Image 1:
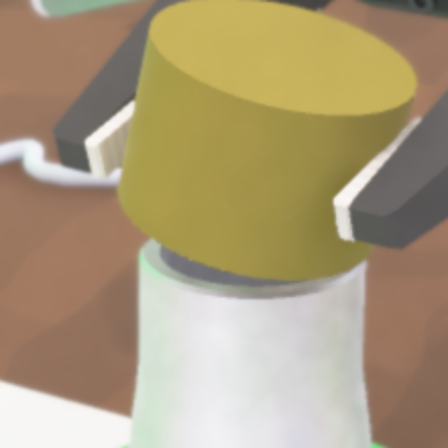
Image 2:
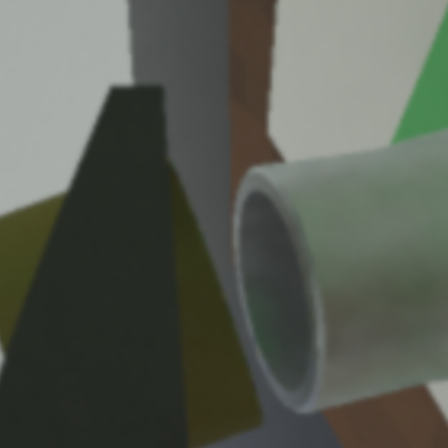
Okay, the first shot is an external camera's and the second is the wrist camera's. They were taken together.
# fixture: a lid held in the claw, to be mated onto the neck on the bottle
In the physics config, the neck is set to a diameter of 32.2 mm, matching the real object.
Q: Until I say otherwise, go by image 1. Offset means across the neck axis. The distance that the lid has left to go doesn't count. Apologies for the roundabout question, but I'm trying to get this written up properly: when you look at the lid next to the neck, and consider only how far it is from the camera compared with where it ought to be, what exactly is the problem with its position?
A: It's too close to the camera

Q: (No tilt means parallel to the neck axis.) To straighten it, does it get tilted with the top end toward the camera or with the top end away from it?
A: Top away

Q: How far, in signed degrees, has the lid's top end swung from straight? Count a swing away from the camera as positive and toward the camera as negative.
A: -7.6°

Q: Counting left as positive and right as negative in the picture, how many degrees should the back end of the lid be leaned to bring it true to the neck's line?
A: 11.3°

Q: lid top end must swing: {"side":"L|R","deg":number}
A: {"side":"L","deg":11.3}

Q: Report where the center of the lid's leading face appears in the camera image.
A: x=246, y=212

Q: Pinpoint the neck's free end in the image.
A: x=251, y=251

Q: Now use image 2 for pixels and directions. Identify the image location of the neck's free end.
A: x=270, y=291

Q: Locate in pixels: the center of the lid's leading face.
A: x=214, y=290

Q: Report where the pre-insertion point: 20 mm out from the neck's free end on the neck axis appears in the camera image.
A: x=117, y=321

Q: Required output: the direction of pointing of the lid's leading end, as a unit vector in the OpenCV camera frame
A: [0.94, -0.34, 0.06]

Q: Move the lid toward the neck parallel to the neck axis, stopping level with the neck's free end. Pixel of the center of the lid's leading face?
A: x=264, y=281

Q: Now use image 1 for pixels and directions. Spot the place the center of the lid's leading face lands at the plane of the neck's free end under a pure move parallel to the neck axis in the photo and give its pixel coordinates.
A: x=245, y=257

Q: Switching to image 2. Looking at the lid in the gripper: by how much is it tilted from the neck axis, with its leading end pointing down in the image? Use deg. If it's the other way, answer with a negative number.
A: -8.9

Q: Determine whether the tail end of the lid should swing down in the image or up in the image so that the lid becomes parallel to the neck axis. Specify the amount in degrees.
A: 8.9 deg up

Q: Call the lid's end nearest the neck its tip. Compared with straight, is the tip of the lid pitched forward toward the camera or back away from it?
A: The tip is pitched forward toward the camera.
